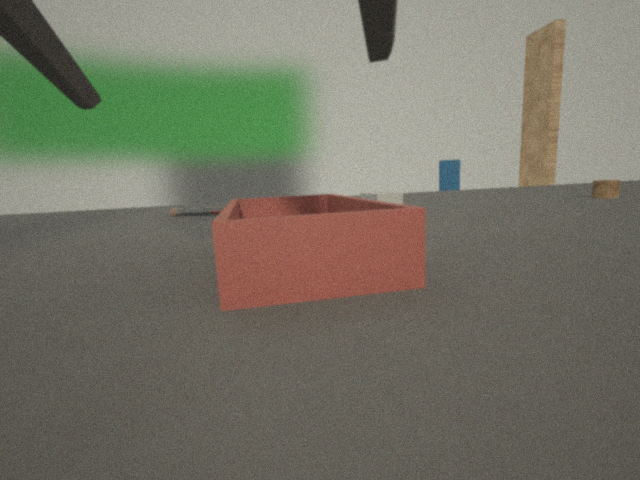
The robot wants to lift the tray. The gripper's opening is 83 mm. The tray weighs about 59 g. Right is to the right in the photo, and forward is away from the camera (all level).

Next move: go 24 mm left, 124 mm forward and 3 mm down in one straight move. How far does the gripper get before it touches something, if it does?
All the way
